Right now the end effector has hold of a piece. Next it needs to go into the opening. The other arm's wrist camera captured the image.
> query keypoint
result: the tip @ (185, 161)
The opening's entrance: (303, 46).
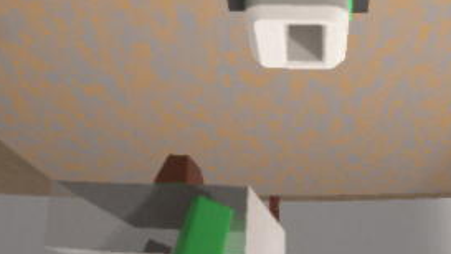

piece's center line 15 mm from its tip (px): (179, 222)
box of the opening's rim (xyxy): [283, 25, 323, 64]
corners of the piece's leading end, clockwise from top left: (168, 154), (187, 154), (200, 168), (182, 168)
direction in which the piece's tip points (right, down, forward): [0.02, -0.91, 0.42]
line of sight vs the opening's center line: 62°
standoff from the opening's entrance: 26 mm
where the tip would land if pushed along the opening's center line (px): (195, 66)
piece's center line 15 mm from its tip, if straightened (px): (179, 222)

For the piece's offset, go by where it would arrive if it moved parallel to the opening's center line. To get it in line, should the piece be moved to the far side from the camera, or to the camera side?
To the camera side, 16 mm.

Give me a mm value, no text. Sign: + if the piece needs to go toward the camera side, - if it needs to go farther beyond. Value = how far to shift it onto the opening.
16

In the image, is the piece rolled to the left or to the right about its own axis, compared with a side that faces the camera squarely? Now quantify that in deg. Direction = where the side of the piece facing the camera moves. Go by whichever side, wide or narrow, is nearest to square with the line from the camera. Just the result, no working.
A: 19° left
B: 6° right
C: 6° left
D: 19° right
A

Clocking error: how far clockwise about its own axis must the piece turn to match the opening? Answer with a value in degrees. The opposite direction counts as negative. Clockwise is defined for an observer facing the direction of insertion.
6
